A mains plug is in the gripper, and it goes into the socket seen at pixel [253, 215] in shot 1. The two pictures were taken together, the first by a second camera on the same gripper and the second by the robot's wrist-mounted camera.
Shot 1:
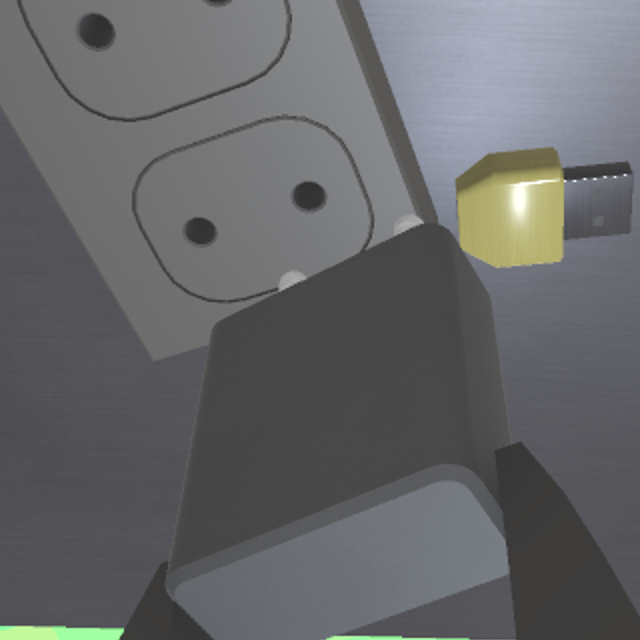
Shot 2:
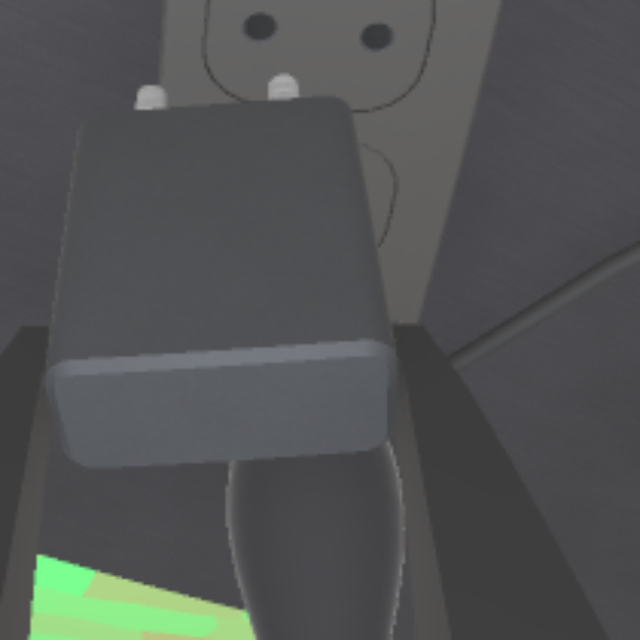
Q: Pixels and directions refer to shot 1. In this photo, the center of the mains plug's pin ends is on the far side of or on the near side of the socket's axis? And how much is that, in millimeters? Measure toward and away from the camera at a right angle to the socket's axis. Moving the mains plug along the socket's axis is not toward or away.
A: 6.7 mm to the near side

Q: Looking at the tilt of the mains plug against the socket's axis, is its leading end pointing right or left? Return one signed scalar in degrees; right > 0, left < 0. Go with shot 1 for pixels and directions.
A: 0

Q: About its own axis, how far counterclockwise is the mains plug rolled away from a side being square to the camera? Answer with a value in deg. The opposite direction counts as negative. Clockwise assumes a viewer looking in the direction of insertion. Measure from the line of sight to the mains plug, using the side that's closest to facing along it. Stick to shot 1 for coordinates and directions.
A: 31

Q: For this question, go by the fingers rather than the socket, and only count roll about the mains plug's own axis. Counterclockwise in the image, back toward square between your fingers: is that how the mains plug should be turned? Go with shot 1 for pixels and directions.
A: No

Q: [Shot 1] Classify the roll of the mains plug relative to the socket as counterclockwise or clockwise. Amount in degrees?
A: 10 degrees counterclockwise
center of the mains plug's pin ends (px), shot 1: (350, 254)
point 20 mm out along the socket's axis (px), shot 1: (243, 284)
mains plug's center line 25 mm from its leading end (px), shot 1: (348, 361)
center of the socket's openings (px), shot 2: (319, 33)
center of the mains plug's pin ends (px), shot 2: (217, 90)
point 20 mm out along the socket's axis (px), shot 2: (329, 101)
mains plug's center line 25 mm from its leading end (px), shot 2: (219, 197)
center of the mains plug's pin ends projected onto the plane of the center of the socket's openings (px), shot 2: (216, 22)
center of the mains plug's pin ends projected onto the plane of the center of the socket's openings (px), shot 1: (351, 186)

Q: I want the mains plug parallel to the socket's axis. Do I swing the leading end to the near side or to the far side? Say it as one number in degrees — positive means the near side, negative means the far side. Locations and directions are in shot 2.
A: 0

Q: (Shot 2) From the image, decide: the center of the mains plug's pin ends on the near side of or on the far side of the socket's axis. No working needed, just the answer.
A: near side
